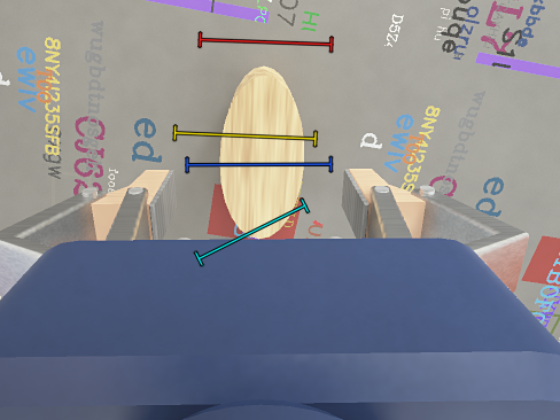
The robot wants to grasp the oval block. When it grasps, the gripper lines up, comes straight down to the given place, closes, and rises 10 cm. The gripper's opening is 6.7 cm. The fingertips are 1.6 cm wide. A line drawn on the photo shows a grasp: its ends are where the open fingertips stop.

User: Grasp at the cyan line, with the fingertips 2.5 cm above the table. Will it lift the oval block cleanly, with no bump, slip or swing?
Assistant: No.
